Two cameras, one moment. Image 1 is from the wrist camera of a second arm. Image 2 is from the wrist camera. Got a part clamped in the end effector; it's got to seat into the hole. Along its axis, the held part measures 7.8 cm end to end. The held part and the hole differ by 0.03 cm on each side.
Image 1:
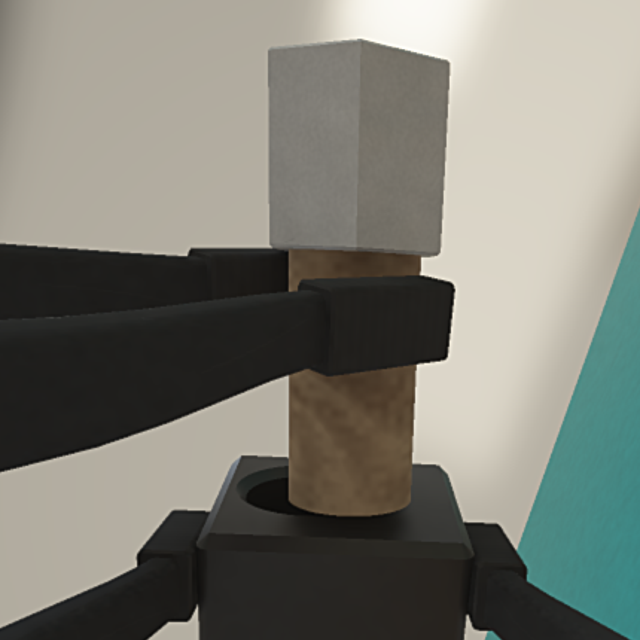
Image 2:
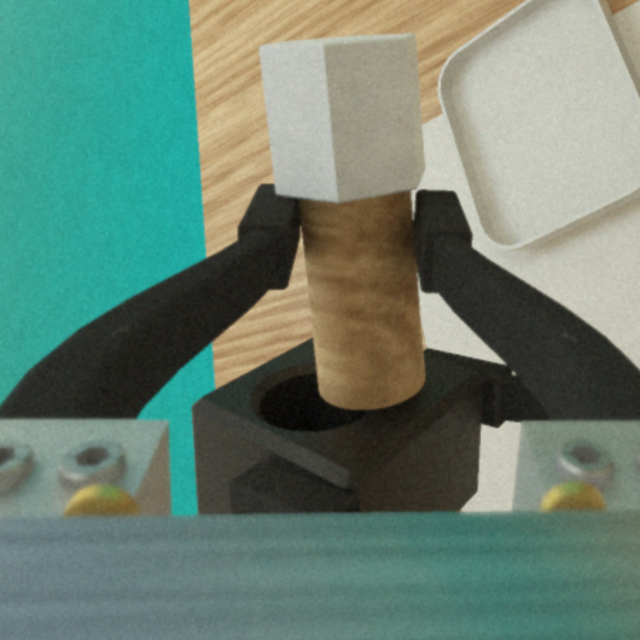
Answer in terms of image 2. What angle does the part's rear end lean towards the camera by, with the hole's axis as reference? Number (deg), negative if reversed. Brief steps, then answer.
Tip at (372, 381)
50 mm back along its center line: (353, 170)
If it were straight, that would be at (374, 171)
The difference has a component of 2.5 px further from the camera
At about 1.16 px/mm, that's 2.5 / 1.16 = 2.2 mm
Its rear end leans asin(2.2 / 50) = 3° that way, so its tip points nearer to the camera
=> -3
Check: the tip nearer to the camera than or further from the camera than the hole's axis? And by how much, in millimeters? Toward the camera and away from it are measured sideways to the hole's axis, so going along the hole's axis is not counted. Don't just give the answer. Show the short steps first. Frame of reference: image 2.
Image 2: tip at (372, 381), hole at (315, 393)
Image 1: tip at (349, 497), hole at (306, 488)
Let g be the gap along the axis, d the offset away from image 2's camera, and s the offset to the right in image 2
s ≈ 12.8 mm
In image 2 it looks 2.0 mm out along the axis: 0.86 g + 0.52 d - 0.02 s = 2.0
In image 1 it looks 8.7 mm across the axis (right is positive): 0.79 d + 0.62 s = 8.7
Solving: g = 2.0 mm, d = 1.0 mm
=> further, 1.0 mm
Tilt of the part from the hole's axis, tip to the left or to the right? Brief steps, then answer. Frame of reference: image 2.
Tip at (372, 381)
50 mm back along its center line: (353, 170)
If it were straight, that would be at (374, 171)
The difference has a component of 21.1 px to the left
At about 4.67 px/mm, that's 21.1 / 4.67 = 4.5 mm
Its rear end leans asin(4.5 / 50) = 5° that way, so its tip points to the right
=> right
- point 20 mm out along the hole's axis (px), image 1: (309, 396)
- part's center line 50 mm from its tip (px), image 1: (355, 236)
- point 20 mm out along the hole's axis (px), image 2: (315, 313)
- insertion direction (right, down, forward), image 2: [-0.03, 0.97, 0.25]
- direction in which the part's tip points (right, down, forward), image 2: [0.06, 0.97, 0.21]
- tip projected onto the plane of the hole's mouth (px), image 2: (372, 389)
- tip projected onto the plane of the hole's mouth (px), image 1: (349, 507)
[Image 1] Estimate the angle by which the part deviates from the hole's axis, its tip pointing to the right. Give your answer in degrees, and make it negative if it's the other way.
1
